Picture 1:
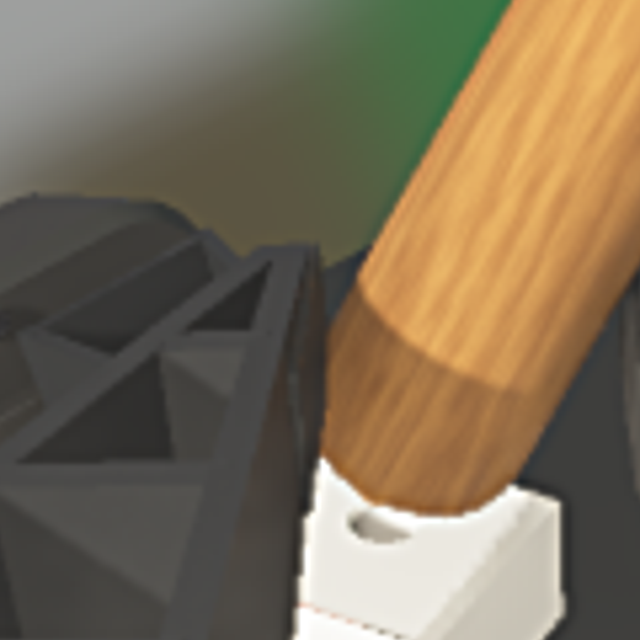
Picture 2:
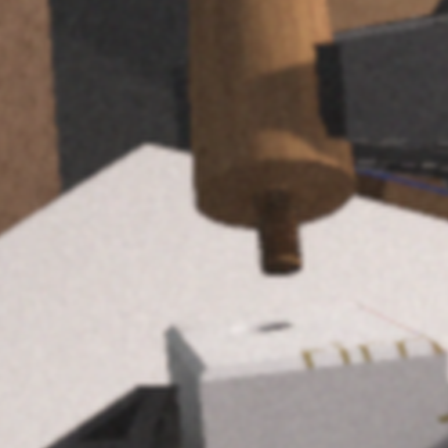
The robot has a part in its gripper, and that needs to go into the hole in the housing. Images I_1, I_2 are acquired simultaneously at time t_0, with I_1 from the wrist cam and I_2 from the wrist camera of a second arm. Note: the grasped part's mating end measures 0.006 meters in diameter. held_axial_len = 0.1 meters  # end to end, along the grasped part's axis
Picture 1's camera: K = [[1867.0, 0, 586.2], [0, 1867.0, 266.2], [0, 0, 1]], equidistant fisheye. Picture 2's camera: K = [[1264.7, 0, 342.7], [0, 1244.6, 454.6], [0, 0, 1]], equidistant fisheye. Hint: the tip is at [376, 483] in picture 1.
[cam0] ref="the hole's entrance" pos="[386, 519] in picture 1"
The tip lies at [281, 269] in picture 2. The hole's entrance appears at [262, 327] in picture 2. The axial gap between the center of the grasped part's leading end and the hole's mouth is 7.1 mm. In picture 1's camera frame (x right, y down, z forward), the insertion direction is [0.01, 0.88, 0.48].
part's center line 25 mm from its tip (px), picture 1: [467, 324]
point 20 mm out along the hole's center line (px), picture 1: [371, 347]
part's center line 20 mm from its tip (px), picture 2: [269, 136]
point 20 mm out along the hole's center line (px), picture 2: [250, 173]
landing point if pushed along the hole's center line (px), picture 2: [286, 322]
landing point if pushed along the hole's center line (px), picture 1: [382, 541]

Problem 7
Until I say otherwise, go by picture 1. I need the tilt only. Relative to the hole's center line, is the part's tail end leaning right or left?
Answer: right

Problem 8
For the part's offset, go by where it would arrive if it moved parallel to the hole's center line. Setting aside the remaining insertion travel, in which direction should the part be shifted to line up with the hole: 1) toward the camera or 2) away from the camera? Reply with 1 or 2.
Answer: 2

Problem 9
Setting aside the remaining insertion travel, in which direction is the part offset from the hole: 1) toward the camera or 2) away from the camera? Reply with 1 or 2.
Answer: 1

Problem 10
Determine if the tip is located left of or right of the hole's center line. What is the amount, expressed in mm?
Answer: 0.6 mm left

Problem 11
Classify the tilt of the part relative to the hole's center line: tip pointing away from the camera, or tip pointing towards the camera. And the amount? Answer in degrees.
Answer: 22° away

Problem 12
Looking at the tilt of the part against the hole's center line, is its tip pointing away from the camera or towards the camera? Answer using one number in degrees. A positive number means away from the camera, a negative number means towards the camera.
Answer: 22
